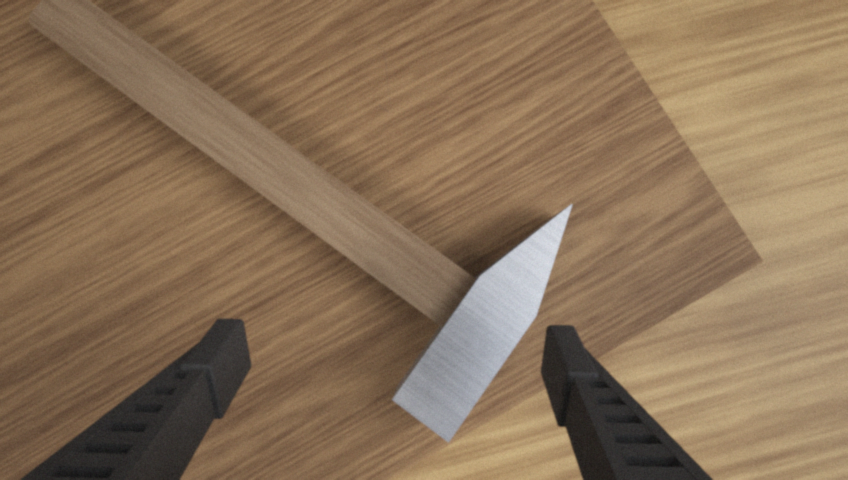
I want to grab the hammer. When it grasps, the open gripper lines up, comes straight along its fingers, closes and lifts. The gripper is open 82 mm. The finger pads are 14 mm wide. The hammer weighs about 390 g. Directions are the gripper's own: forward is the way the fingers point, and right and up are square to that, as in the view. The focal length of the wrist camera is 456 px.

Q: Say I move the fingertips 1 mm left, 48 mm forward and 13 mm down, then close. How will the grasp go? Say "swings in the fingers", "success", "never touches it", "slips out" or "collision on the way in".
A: collision on the way in
